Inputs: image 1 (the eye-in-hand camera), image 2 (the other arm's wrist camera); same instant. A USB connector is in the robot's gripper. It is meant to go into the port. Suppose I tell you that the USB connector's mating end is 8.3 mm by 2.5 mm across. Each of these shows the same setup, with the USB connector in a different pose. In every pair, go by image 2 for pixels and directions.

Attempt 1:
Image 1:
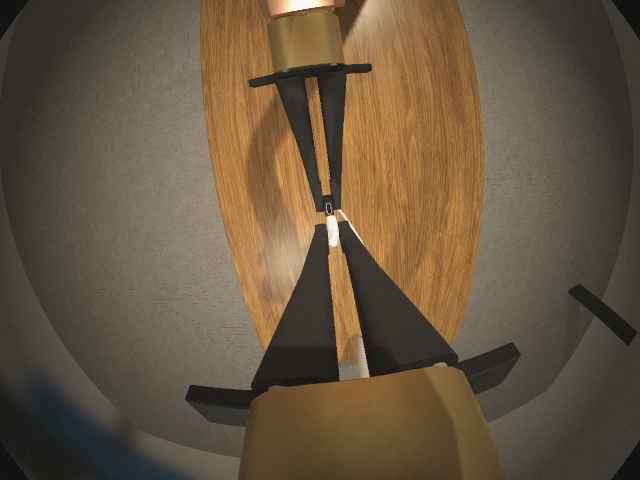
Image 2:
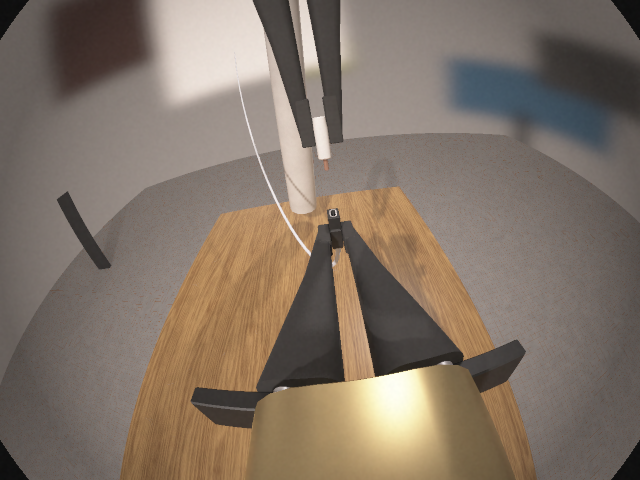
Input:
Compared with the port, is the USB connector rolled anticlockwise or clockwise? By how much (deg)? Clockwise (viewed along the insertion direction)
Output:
0.0 degrees
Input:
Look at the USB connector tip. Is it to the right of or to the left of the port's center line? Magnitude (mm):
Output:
0.0 mm
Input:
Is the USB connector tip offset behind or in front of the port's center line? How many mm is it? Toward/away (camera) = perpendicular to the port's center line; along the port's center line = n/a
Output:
0.0 mm
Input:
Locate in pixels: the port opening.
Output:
[333, 213]

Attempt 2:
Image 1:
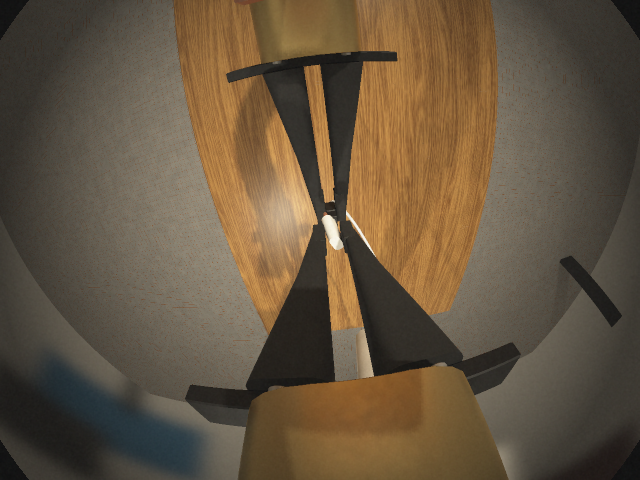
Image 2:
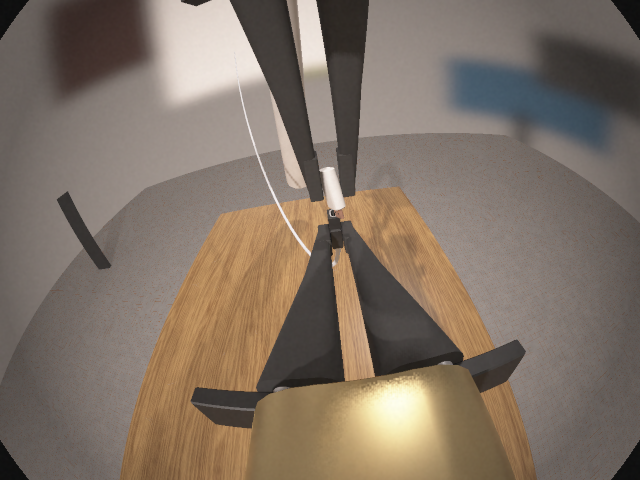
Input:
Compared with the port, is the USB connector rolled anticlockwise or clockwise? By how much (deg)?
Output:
Anticlockwise, 23.8 degrees
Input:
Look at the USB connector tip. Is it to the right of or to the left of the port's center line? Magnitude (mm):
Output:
Right, 3.9 mm
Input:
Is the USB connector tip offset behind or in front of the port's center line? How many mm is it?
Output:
In front, 8.3 mm
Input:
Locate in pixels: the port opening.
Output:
[333, 213]

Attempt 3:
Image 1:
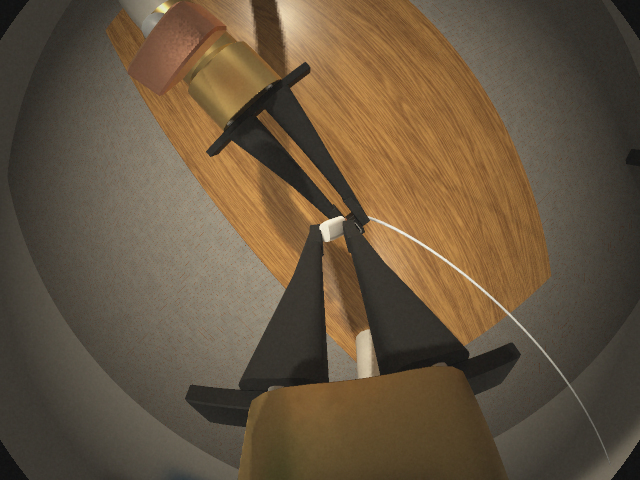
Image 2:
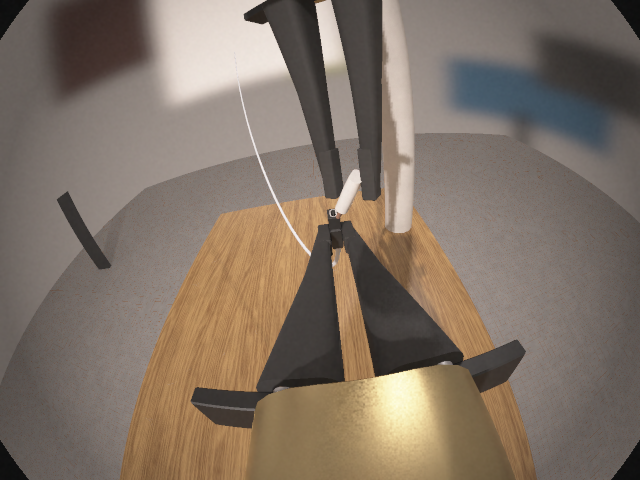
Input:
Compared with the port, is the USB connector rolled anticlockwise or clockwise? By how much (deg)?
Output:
Clockwise, 26.1 degrees
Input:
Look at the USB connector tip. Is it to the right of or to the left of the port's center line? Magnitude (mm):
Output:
Right, 3.8 mm
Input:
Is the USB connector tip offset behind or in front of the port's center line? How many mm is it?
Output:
In front, 8.3 mm
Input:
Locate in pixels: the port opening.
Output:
[333, 213]

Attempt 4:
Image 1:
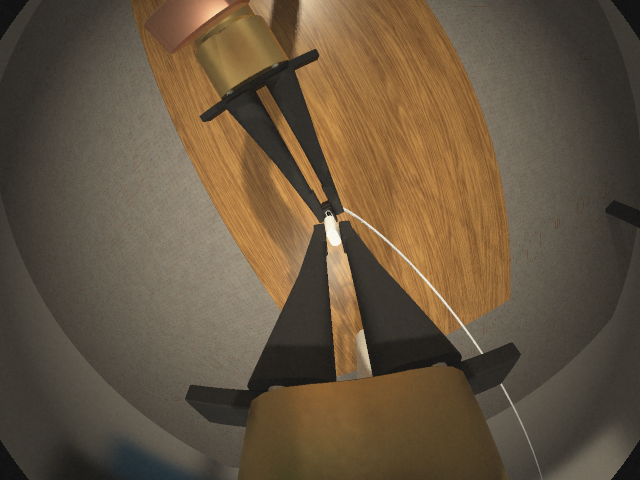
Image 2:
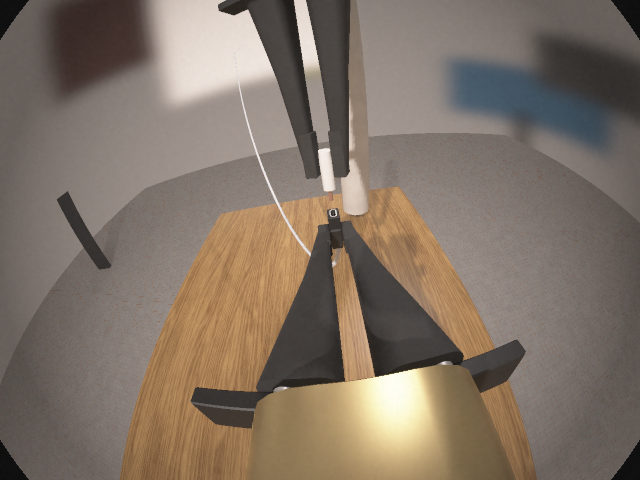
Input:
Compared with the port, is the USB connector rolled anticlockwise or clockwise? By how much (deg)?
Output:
0.0 degrees
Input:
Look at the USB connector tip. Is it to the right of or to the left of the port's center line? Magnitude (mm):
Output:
0.0 mm
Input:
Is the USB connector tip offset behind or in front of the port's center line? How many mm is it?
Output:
0.0 mm
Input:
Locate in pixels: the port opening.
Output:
[333, 213]

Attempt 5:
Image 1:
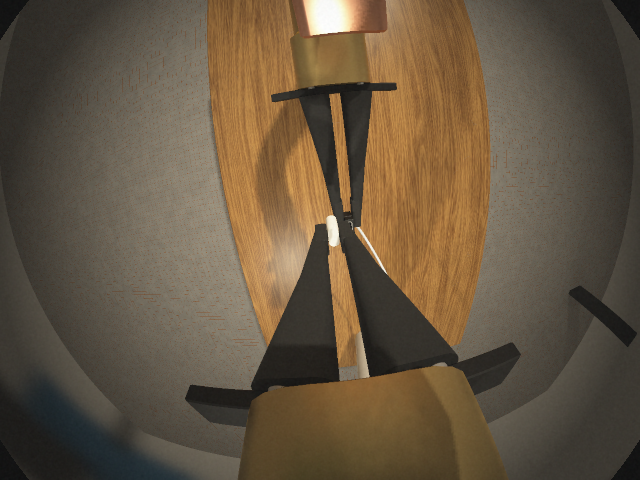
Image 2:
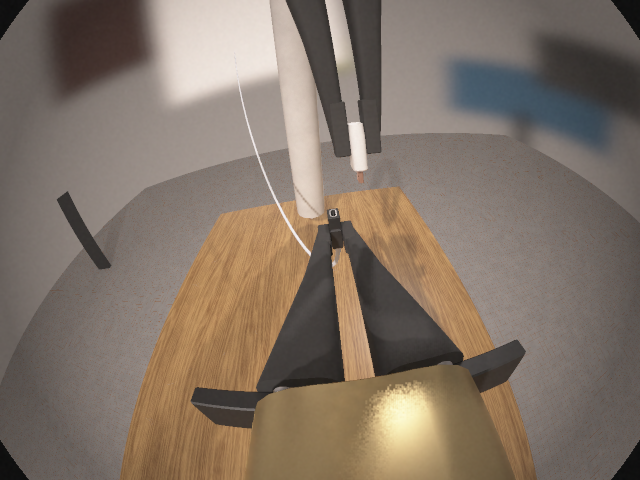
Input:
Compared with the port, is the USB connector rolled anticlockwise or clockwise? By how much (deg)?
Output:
0.0 degrees
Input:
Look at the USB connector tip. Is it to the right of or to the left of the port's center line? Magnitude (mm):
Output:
Right, 17.6 mm
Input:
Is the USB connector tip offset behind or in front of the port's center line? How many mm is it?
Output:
In front, 15.8 mm
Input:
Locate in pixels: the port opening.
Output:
[333, 213]
